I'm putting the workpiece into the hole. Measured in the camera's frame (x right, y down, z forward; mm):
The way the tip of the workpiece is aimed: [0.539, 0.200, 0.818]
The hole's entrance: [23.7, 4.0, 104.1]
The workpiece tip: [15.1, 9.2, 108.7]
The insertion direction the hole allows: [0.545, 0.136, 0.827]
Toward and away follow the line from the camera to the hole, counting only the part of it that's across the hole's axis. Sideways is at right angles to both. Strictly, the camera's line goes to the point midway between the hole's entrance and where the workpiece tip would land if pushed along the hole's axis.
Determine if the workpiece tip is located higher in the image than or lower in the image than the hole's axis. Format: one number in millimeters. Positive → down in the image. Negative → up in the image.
6.8
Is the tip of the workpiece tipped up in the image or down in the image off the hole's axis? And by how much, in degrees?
down, 4°
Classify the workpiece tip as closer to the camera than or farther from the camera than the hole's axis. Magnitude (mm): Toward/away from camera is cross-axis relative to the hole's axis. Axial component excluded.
farther, 8.8 mm
